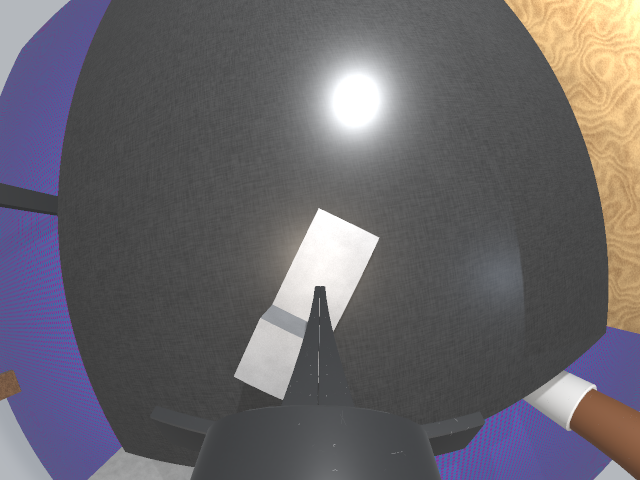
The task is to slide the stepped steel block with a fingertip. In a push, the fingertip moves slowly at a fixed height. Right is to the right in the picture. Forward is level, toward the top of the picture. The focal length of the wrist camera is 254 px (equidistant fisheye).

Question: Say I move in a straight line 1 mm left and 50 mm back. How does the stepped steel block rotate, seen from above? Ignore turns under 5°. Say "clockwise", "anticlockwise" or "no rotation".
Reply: clockwise
